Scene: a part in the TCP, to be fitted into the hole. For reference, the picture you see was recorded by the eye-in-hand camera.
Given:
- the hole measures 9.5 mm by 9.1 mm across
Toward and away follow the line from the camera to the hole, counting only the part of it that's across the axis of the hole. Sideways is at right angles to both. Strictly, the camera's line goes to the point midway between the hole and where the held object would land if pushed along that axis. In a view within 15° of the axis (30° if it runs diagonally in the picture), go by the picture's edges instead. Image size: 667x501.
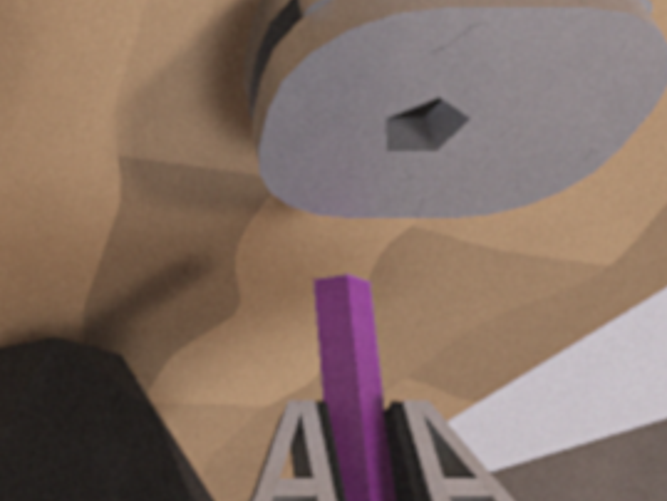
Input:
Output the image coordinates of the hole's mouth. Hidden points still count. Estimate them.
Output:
(423, 127)
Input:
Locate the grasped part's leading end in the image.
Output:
(338, 283)
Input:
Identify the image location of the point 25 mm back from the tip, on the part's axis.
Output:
(357, 469)
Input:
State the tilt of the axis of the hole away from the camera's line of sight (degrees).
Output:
53°
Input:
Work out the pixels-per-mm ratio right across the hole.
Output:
9.6
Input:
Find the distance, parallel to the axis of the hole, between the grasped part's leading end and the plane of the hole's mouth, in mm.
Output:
1.9 mm
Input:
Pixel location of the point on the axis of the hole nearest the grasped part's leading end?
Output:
(428, 140)
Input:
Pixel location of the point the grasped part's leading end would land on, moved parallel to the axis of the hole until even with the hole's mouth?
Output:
(336, 271)
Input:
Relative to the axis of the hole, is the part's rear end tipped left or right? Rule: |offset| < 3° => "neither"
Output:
left
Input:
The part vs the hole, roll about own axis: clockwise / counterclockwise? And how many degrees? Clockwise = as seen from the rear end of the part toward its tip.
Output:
0°
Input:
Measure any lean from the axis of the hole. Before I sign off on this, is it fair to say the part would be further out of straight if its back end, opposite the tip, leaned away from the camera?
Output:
Yes
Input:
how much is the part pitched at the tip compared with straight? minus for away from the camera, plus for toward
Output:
+10°
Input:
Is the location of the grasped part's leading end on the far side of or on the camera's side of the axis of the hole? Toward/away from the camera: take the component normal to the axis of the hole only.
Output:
far side
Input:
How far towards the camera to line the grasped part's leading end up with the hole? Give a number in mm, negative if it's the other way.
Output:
28.3
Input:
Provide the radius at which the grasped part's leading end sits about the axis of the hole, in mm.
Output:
31.9 mm
